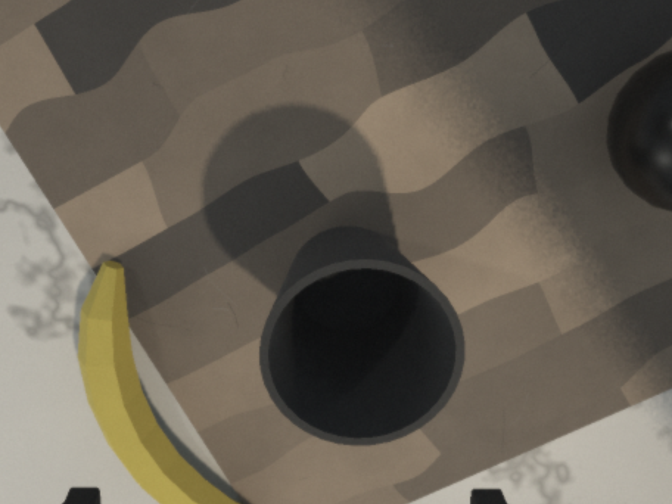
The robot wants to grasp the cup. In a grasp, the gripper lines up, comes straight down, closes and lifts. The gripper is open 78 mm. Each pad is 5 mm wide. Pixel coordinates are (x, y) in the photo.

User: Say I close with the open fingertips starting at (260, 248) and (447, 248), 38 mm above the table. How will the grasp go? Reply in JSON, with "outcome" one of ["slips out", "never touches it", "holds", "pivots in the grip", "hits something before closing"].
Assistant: {"outcome": "slips out"}
